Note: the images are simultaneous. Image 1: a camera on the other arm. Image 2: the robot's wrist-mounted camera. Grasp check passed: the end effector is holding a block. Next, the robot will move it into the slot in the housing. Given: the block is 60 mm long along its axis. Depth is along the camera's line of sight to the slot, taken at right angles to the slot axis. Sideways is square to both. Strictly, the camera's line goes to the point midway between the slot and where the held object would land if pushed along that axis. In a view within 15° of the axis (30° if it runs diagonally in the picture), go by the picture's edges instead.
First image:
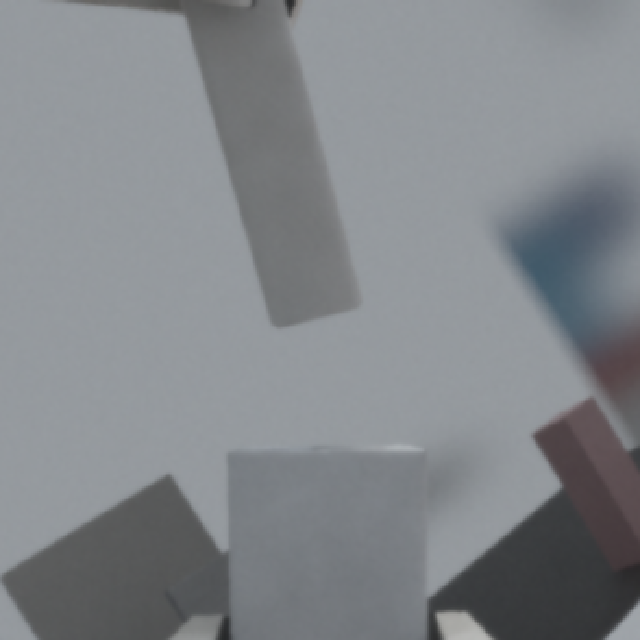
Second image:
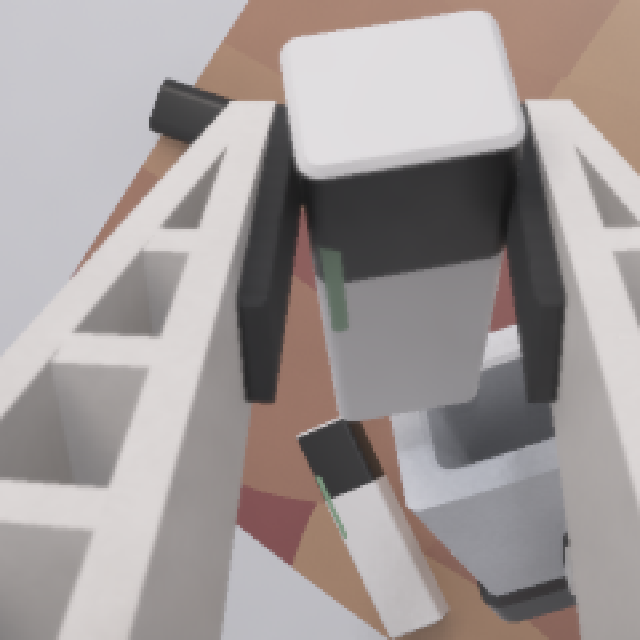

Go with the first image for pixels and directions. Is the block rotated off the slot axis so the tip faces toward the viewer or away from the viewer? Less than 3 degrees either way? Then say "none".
away
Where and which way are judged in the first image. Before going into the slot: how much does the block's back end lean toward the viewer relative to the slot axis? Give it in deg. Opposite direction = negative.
17
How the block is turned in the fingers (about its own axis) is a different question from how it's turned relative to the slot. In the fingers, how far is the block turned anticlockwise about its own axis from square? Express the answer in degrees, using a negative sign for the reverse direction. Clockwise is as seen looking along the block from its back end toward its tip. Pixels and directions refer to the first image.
10
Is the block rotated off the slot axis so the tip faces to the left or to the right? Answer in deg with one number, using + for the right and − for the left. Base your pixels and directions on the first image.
14
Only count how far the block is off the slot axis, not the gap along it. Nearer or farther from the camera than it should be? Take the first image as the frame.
farther
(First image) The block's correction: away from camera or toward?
Toward the camera.
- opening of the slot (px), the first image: (327, 448)
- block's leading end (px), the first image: (317, 309)
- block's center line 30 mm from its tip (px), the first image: (253, 74)
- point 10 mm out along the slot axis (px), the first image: (326, 362)
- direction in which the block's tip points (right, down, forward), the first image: [0.25, 0.89, 0.39]
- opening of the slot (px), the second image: (492, 408)
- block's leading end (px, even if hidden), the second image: (401, 366)
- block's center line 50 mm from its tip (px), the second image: (400, 154)
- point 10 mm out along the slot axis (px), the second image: (468, 371)
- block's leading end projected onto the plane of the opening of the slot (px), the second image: (448, 429)
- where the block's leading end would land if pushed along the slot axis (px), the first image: (318, 447)
